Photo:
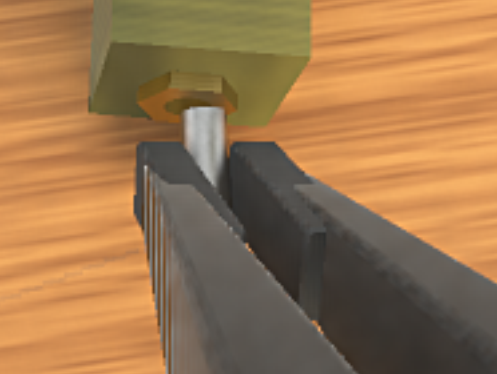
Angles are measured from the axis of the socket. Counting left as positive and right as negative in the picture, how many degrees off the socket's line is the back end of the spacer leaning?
-4°

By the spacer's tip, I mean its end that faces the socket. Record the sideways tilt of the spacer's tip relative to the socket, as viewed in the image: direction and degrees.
Left, 4°

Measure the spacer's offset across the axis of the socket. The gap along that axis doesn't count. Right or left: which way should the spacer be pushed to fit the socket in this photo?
It should be pushed to the left.
